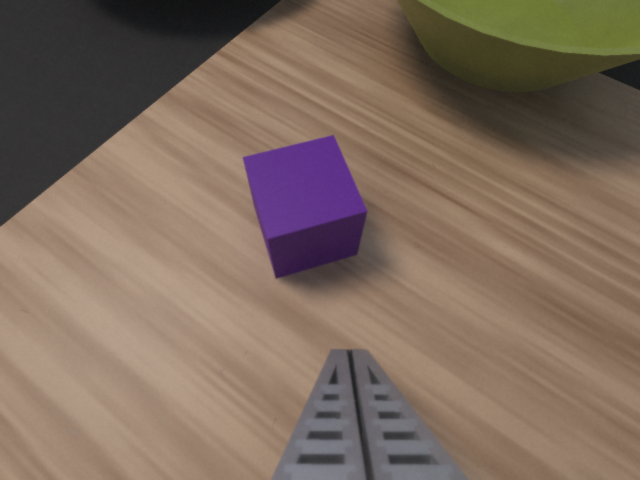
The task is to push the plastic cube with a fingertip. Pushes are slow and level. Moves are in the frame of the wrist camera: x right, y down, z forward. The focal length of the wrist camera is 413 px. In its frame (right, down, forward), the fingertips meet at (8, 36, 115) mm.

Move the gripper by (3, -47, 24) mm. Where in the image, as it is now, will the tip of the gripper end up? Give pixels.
(350, 207)

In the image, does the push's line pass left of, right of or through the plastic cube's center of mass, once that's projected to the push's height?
Right of it

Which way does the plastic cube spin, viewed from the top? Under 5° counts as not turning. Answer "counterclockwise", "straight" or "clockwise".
counterclockwise
